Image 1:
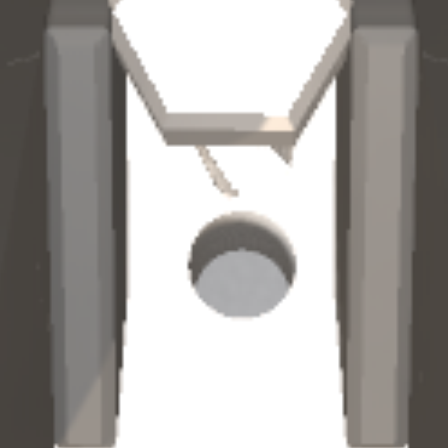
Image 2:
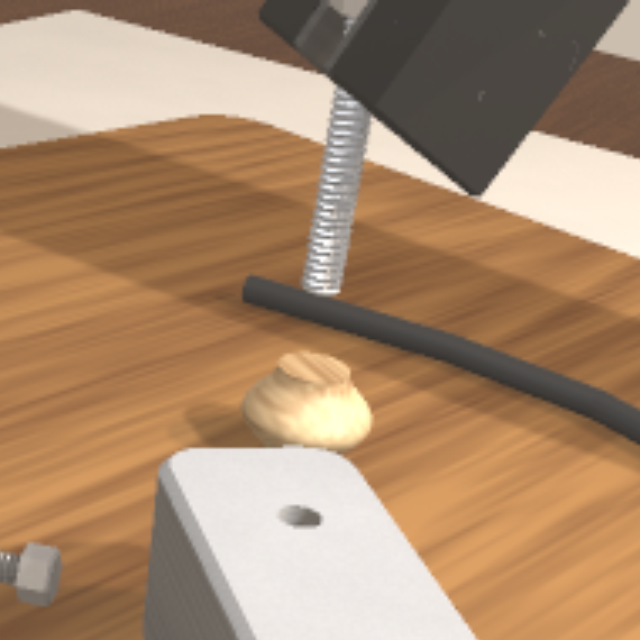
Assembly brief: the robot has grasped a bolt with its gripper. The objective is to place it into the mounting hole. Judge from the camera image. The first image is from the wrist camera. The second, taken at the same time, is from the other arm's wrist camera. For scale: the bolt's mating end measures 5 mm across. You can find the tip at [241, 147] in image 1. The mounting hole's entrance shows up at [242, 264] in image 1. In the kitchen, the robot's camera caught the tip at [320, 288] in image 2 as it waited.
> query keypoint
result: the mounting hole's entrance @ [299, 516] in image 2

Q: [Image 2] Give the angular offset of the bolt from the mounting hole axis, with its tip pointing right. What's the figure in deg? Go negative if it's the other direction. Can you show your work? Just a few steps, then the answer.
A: Tip at [320, 288]
20 mm back along its center line: [351, 111]
If it were straight, that would be at [348, 111]
The difference has a component of 2.8 px right
At about 8.94 px/mm, that's 2.8 / 8.94 = 0.3 mm
Its rear end leans asin(0.3 / 20) = 1° that way, so its tip points left
Answer: -1
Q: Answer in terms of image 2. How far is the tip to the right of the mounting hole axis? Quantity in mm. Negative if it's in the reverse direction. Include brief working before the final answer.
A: Tip at [320, 288], mounting hole at [299, 516]
Gap along the axis ≈ 30.8 mm
Pushed straight in, it lands at [283, 517]
Its miss has a component of 15.6 px left
Scale that way ≈ 7.48 px/mm
Offset = 15.6 / 7.48 = 2.1 mm
Answer: -2.1
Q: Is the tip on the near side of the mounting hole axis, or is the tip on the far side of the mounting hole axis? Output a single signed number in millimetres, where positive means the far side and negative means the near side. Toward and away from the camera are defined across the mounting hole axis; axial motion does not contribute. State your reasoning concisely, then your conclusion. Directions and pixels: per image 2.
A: Tip at [320, 288], mounting hole at [299, 516]
Gap along the axis ≈ 30.8 mm
Pushed straight in, it lands at [283, 517]
Its miss has a component of 3.3 px to the near side
Scale that way ≈ 3.49 px/mm
Offset = 3.3 / 3.49 = 0.9 mm
Answer: -0.9
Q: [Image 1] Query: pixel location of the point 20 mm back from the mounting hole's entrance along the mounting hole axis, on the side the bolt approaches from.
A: [242, 224]
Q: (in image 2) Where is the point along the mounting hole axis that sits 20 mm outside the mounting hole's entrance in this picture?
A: [323, 373]
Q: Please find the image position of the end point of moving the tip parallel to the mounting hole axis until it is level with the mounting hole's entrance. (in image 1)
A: [240, 224]
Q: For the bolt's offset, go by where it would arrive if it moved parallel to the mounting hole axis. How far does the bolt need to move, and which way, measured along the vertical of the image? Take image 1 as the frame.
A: 2.3 mm toward the bottom
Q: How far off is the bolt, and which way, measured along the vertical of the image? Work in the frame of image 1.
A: 2.3 mm toward the top
